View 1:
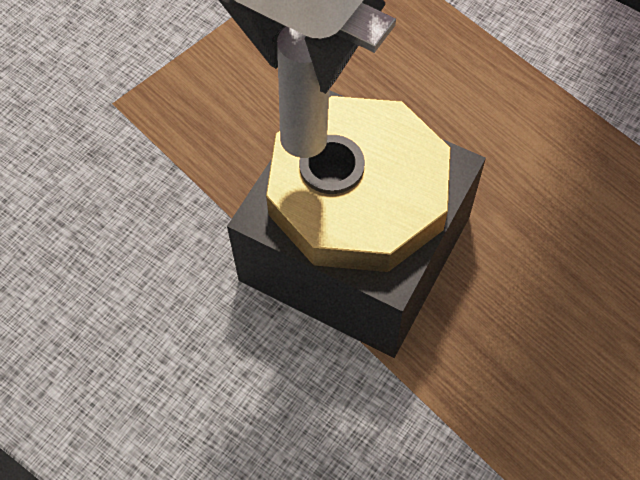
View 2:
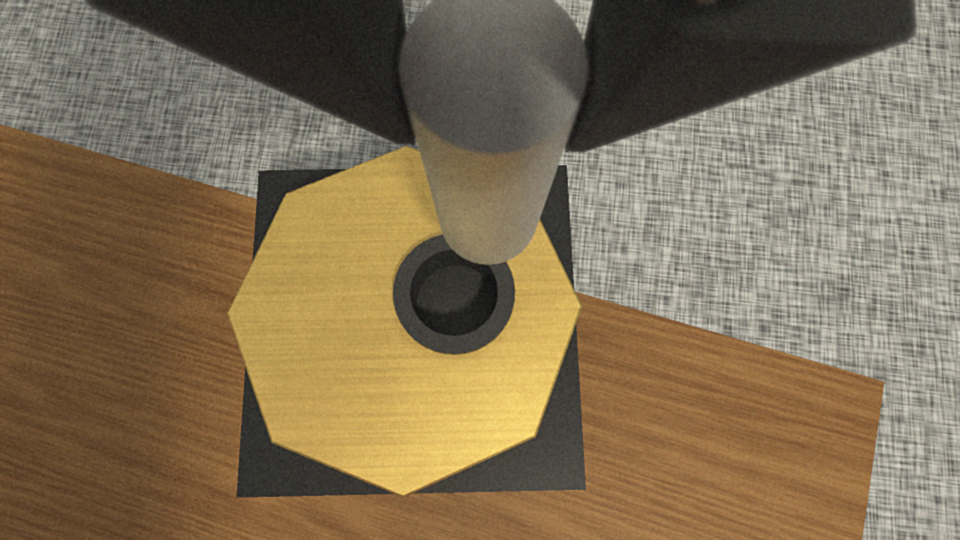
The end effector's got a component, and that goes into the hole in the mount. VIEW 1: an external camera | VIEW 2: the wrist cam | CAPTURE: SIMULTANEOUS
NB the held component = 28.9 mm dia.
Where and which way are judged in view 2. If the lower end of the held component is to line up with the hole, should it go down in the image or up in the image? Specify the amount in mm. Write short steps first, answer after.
Tip at x=488, y=216, hole at x=454, y=291
Gap along the axis ≈ 38.4 mm
Pushed straight in, it lands at x=486, y=250
Its miss has a component of 41.2 px up in the image
Scale that way ≈ 2.76 px/mm
Offset = 41.2 / 2.76 = 14.9 mm
Answer: 14.9 mm down

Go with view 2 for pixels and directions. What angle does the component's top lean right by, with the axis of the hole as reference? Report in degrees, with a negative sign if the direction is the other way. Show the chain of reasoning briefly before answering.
Tip at x=488, y=216
50 mm back along its center line: x=490, y=153
If it were straight, that would be at x=492, y=141
The difference has a component of 2.0 px left
At about 4.69 px/mm, that's 2.0 / 4.69 = 0.4 mm
Its top leans asin(0.4 / 50) = 0° that way
Answer: 0
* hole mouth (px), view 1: x=331, y=161
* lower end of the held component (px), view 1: x=303, y=138
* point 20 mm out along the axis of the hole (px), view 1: x=331, y=144
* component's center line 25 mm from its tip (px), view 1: x=303, y=113
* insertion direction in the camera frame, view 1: [0.02, 0.46, 0.89]
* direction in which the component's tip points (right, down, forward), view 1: [-0.02, 0.49, 0.87]
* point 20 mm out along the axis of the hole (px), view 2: x=451, y=279
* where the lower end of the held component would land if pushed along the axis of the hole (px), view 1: x=305, y=171

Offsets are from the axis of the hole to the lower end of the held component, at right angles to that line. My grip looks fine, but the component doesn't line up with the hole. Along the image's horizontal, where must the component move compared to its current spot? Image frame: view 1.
To the right of it.

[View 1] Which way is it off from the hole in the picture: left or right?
Left
